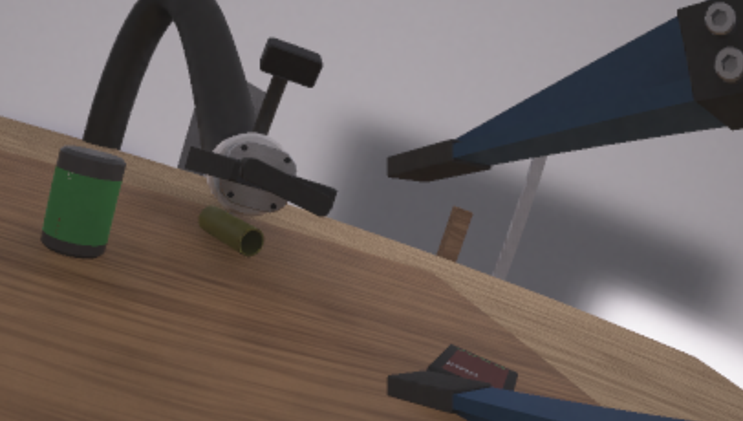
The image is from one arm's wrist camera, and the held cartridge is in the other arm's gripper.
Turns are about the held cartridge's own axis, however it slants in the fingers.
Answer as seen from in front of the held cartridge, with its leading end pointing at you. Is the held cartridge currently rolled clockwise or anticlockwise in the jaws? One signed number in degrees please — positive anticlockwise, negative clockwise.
-11
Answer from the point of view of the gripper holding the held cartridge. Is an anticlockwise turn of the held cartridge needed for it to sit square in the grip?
no
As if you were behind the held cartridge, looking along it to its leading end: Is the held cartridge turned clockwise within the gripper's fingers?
no
